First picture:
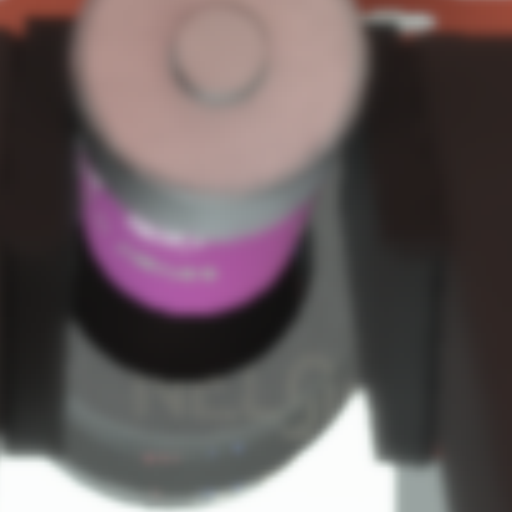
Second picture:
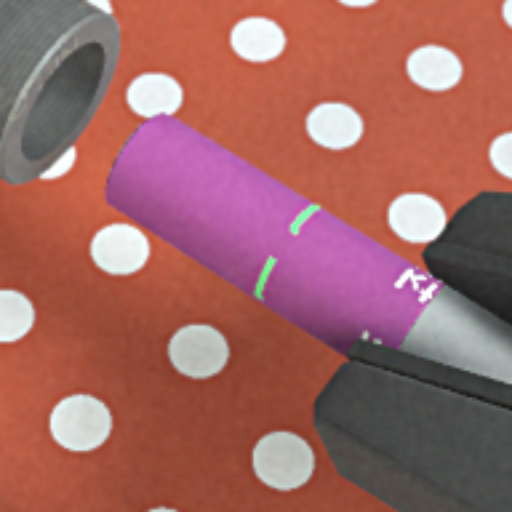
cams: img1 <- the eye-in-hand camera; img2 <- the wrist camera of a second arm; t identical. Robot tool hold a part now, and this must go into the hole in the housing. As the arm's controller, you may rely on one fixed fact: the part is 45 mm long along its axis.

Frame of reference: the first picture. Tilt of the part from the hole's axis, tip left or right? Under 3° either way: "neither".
neither
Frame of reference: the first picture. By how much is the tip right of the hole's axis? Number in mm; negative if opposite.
0
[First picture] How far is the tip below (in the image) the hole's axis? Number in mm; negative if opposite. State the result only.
-1
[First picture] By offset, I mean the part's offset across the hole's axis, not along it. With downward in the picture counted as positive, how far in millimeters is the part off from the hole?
-1 mm
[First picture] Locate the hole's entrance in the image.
(183, 253)
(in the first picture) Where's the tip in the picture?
(192, 205)
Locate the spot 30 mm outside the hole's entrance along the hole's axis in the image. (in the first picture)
(195, 177)
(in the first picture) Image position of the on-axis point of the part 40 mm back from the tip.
(216, 74)
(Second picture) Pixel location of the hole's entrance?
(63, 102)
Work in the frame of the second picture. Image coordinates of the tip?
(134, 157)
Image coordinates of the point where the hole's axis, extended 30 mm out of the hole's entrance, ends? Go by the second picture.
(320, 262)
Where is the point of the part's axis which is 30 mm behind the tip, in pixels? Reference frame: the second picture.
(398, 323)
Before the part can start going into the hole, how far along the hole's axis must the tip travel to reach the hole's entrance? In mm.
9 mm
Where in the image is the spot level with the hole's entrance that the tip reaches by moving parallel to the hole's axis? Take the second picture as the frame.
(62, 111)
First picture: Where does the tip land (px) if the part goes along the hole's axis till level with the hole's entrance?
(189, 226)
